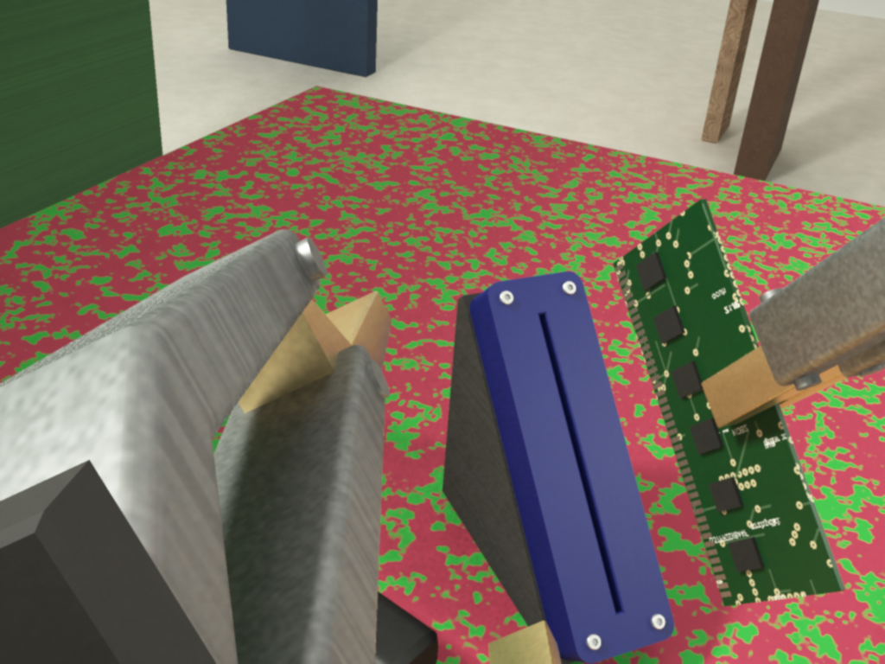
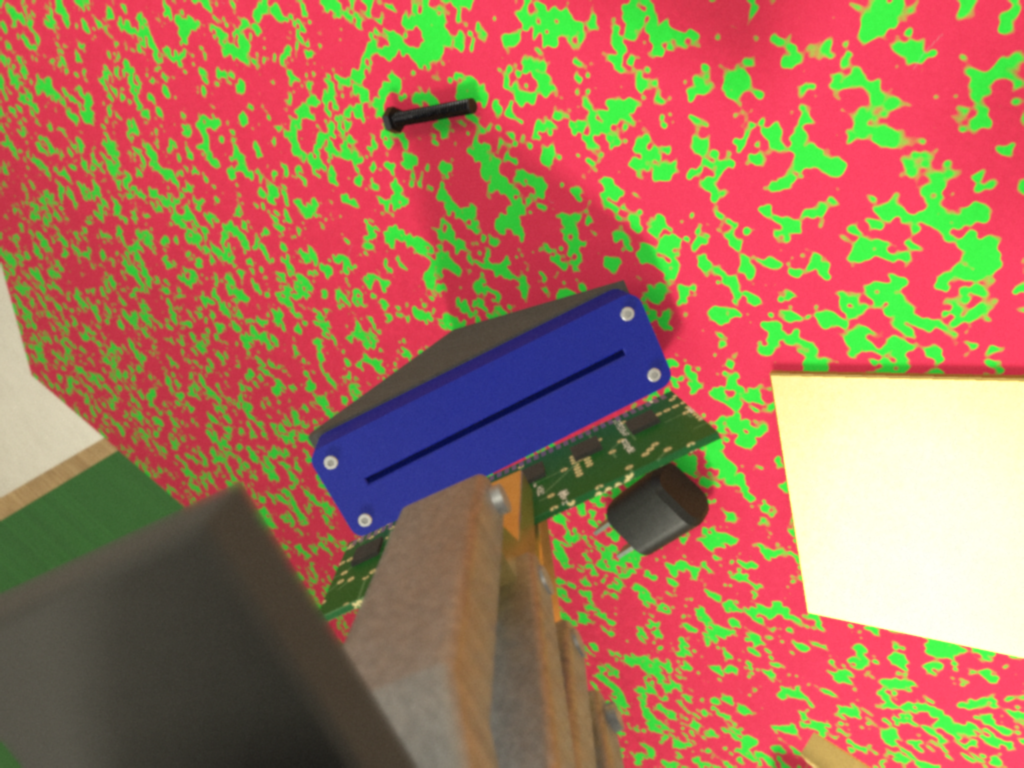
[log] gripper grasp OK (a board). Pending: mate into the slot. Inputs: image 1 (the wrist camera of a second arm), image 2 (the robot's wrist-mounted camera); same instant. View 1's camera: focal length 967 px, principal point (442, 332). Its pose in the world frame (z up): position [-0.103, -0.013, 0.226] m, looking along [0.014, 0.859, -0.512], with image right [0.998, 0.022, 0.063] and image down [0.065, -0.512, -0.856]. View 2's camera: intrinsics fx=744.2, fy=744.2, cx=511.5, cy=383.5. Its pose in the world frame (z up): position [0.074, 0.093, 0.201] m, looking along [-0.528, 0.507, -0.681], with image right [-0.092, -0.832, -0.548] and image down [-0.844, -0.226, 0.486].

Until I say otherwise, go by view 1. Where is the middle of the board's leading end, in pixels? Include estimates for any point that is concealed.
(668, 427)
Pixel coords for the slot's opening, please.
(580, 458)
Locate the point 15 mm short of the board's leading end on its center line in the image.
(704, 411)
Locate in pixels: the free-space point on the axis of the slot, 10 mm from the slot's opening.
(596, 454)
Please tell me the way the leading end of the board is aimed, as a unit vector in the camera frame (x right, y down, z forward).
[-0.38, 0.33, 0.87]
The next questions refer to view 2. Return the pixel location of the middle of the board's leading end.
(509, 470)
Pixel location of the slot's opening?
(496, 416)
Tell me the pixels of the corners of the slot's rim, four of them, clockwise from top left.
(370, 476), (618, 351), (621, 357), (373, 482)
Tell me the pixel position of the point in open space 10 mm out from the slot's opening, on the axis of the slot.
(499, 426)
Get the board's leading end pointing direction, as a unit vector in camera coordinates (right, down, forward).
[-0.03, -0.20, 0.98]
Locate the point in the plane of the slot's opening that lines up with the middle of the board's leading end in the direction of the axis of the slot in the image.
(489, 416)
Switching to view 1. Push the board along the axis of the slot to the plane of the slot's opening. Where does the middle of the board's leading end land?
(581, 452)
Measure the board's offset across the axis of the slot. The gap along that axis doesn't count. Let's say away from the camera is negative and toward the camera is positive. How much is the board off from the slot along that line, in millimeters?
-1 mm
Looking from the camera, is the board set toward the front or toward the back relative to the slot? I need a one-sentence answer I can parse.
It is set toward the back.
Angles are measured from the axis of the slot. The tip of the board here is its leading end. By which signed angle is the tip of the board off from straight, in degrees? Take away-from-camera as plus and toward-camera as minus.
-4.5°
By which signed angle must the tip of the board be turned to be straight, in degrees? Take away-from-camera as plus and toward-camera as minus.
+4.5°
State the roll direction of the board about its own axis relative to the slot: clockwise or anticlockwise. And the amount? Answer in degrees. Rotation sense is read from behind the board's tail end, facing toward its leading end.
0.0°
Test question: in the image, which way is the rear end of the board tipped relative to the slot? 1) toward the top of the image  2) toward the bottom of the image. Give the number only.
1
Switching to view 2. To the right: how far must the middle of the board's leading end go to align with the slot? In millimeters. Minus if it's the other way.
2
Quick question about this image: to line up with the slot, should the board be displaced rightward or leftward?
It should be displaced rightward.
